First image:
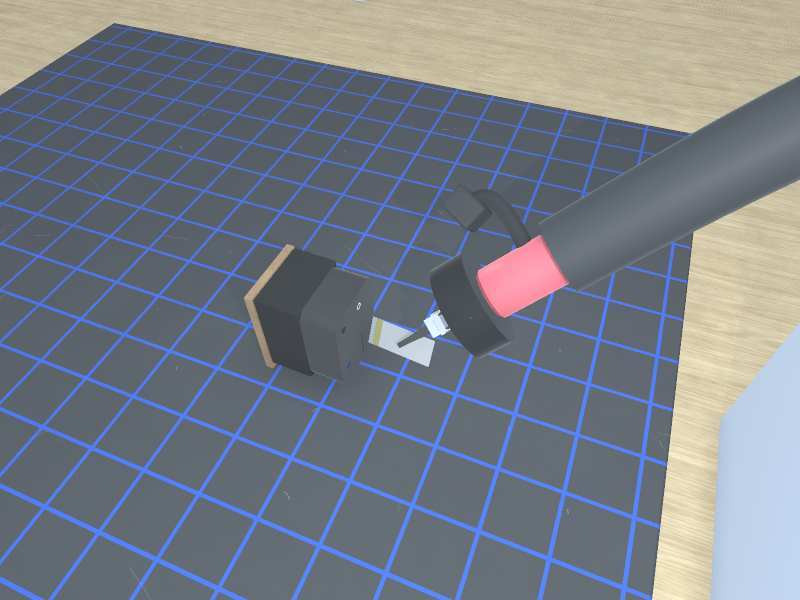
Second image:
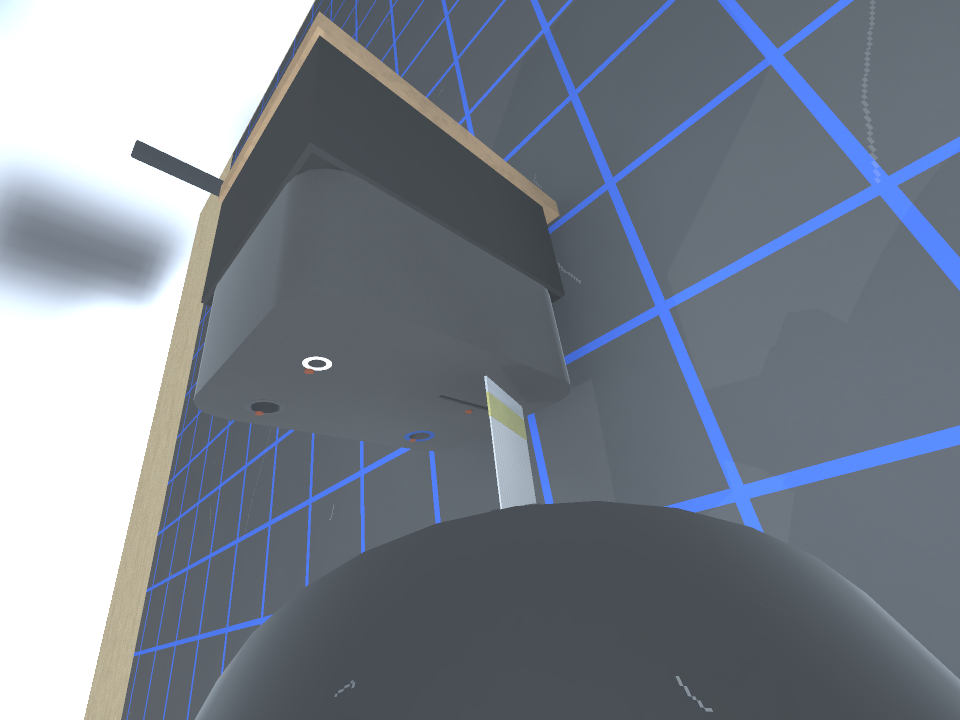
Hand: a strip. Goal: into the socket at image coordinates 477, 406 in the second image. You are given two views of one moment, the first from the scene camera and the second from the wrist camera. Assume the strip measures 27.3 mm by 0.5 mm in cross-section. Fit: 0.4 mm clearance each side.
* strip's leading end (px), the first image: (370, 329)
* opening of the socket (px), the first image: (362, 341)
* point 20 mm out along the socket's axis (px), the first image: (383, 349)
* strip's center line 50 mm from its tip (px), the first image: (422, 350)
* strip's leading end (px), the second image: (504, 392)
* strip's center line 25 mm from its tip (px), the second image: (518, 489)
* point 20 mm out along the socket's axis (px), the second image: (486, 475)
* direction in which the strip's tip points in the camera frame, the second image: [-0.10, -0.90, 0.43]
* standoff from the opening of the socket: 2 mm
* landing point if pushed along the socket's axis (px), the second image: (503, 386)
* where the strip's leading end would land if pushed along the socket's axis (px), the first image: (369, 328)
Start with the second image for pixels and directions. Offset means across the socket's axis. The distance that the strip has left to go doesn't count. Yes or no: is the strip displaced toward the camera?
Yes
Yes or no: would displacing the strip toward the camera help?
No
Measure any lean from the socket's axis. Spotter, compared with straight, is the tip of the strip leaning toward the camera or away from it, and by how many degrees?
Toward the camera, 3°
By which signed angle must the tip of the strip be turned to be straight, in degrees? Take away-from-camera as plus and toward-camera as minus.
+3°
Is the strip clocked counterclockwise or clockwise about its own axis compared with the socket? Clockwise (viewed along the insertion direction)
clockwise
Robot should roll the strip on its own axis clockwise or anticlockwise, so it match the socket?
anticlockwise
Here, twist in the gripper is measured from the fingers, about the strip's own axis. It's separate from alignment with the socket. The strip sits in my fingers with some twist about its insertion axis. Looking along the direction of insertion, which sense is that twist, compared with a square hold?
Counterclockwise
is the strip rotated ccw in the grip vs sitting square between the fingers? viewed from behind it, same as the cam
yes
